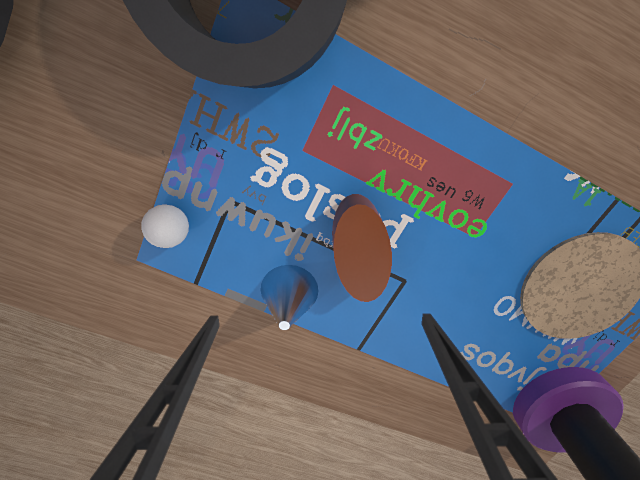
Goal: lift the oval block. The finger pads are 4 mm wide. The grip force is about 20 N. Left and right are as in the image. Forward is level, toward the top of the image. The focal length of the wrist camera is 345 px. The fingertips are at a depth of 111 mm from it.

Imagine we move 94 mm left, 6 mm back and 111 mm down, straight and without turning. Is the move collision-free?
Yes
